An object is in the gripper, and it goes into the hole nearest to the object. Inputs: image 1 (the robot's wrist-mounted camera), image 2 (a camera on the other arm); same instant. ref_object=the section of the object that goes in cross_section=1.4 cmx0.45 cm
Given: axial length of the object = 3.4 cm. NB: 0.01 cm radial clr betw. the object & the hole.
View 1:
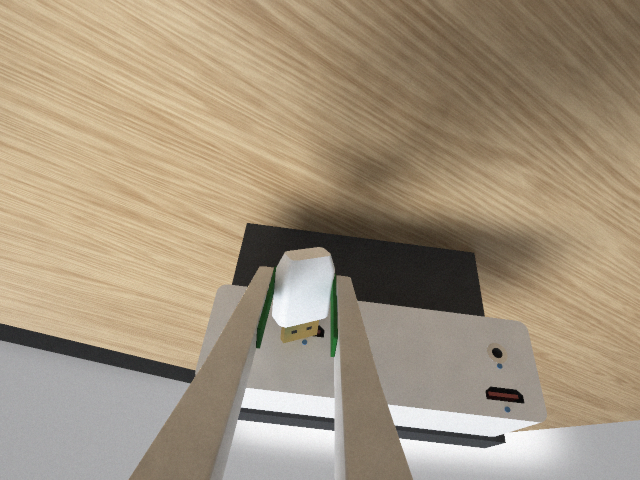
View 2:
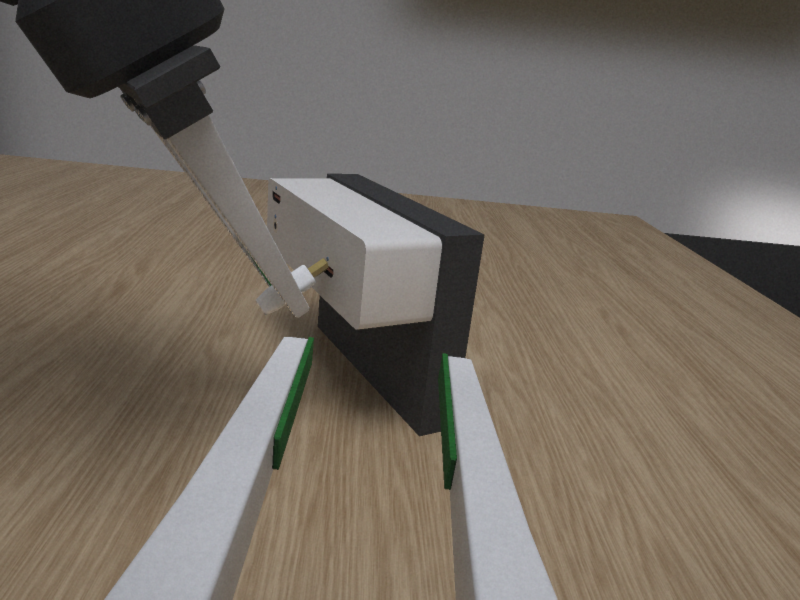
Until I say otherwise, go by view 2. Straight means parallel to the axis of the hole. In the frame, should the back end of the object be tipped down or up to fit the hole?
up
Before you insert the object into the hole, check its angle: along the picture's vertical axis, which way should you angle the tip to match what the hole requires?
Down
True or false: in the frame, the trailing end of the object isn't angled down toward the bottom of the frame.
False
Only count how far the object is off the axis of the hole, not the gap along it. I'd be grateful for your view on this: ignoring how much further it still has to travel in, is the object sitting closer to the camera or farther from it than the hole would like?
closer
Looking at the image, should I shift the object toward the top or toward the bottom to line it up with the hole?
Shift it toward the bottom of the image.
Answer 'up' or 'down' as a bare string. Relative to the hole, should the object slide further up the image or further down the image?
down
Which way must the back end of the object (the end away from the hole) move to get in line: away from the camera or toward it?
Toward it
